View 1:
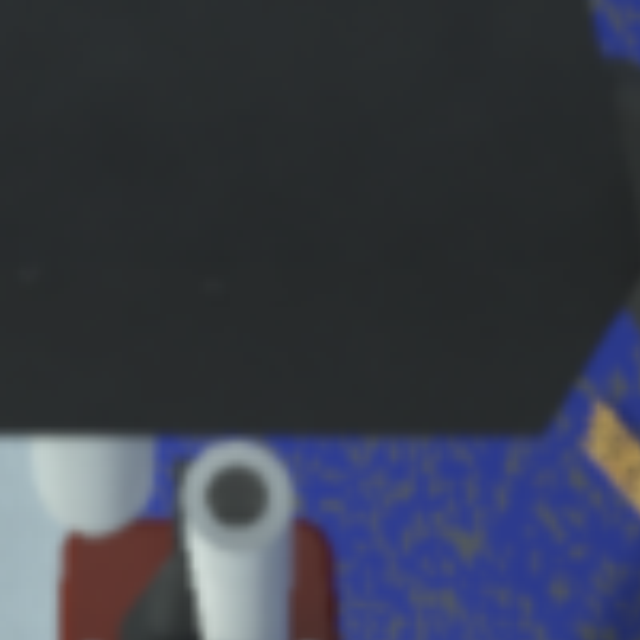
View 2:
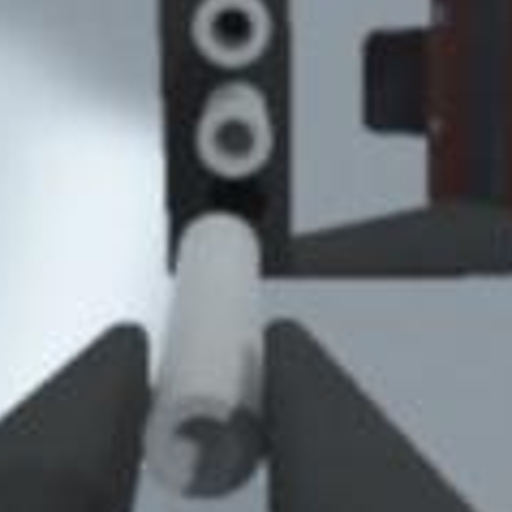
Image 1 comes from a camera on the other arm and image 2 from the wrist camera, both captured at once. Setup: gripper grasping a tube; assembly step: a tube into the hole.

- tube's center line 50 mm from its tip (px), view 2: (208, 382)
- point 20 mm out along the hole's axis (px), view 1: (290, 390)
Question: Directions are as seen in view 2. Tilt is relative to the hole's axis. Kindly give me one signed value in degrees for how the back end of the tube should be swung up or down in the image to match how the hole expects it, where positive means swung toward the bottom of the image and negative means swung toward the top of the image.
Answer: -4°
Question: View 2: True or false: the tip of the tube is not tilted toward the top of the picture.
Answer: False
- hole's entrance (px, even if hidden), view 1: (310, 301)
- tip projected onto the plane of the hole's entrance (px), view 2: (224, 189)
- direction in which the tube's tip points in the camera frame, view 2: [0.04, -0.32, 0.95]
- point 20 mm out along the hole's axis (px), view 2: (236, 219)
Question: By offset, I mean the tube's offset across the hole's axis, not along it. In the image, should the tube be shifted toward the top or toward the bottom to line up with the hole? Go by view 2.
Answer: Toward the bottom
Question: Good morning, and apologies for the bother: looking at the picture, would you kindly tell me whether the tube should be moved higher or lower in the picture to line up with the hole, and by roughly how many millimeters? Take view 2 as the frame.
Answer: Lower, by 3 mm
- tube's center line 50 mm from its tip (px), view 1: (244, 607)
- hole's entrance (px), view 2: (237, 201)
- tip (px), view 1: (237, 496)
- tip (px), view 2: (218, 252)
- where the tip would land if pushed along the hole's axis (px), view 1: (276, 272)
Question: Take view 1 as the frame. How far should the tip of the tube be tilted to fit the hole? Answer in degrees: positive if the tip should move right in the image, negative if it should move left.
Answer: +4°
